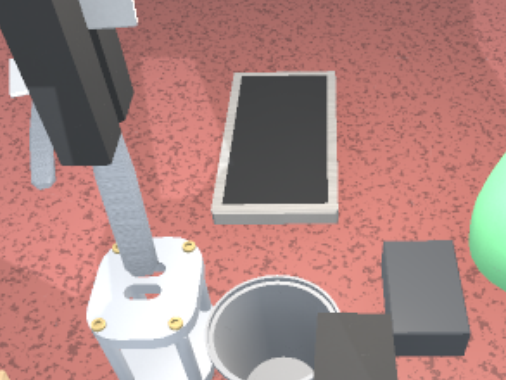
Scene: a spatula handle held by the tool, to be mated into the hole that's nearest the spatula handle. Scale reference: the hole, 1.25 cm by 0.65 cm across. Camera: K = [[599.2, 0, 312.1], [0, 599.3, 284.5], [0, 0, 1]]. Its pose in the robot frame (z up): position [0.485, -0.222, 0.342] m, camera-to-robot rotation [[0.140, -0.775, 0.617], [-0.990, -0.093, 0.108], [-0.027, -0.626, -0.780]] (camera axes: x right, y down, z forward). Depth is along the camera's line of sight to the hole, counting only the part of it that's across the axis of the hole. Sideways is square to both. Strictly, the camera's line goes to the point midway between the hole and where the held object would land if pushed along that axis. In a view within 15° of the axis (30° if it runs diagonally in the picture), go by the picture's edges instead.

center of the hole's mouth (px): [147, 269]
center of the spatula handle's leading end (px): [143, 272]
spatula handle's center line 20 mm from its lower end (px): [131, 230]
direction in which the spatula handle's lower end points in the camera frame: [-0.02, 0.65, 0.76]
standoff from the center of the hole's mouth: 0.03 cm
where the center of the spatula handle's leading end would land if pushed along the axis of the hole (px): [144, 273]
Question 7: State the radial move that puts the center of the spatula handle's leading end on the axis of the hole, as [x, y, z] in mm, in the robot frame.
[1.7, -0.6, 0.0]
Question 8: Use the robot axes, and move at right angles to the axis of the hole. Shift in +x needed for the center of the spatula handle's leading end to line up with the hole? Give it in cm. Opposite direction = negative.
0.17
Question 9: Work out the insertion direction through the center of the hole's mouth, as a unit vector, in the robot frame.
[0.00, 0.00, -1.00]
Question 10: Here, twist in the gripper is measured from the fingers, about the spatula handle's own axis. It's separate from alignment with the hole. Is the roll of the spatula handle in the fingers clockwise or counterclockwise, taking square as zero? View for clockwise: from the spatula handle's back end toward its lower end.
counterclockwise
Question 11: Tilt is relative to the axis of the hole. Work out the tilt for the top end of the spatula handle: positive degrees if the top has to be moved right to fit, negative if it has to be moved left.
-3°
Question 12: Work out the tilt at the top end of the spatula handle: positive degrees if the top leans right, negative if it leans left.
+3°
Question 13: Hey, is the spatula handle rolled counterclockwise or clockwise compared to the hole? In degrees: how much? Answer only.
10 degrees counterclockwise
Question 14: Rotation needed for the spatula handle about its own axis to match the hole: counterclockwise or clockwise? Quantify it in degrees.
10 degrees clockwise
